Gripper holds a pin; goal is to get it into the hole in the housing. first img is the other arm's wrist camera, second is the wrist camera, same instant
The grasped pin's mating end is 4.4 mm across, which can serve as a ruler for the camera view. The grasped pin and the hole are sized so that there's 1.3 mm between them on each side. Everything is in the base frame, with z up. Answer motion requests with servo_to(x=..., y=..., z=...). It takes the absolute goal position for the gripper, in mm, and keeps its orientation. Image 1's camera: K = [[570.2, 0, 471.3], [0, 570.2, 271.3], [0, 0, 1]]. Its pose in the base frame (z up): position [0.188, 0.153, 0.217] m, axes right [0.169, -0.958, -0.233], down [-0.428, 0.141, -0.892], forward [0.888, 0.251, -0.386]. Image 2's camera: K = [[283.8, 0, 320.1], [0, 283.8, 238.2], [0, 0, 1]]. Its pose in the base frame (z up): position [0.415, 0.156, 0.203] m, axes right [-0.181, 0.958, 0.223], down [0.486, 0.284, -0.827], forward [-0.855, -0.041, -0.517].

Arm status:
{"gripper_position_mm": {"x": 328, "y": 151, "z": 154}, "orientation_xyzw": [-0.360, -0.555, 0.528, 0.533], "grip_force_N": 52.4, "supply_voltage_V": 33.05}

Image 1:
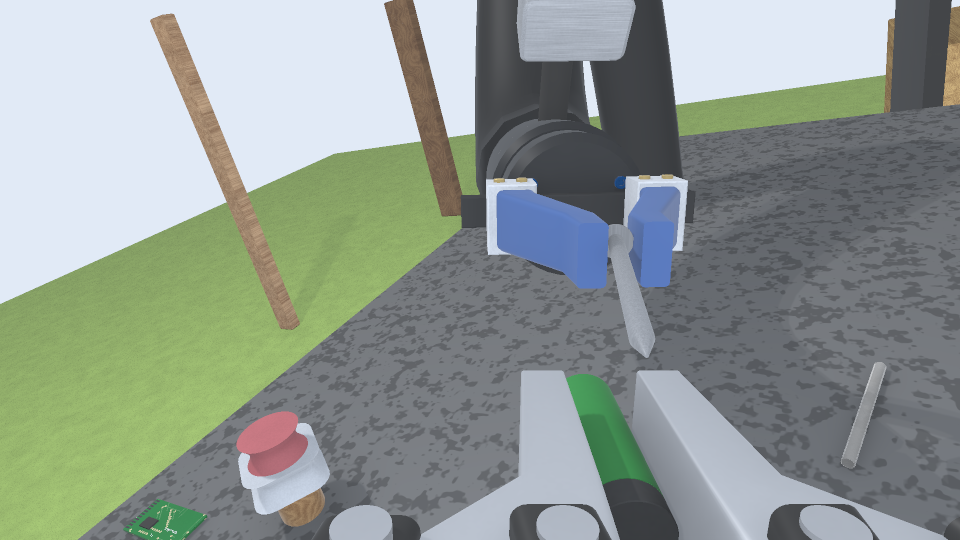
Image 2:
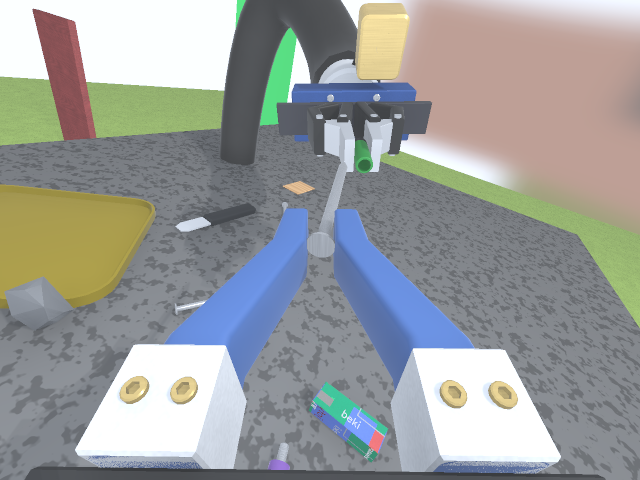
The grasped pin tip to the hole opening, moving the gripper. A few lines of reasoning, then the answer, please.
Now at {"x": 328, "y": 151, "z": 154}
Move by {"x": -9, "y": 11, "z": -1}
x: 328 - 9 = 319
y: 151 + 11 = 162
z: 154 - 1 = 153
=> servo_to(x=319, y=162, z=153)
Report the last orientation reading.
[-0.360, -0.555, 0.528, 0.533]
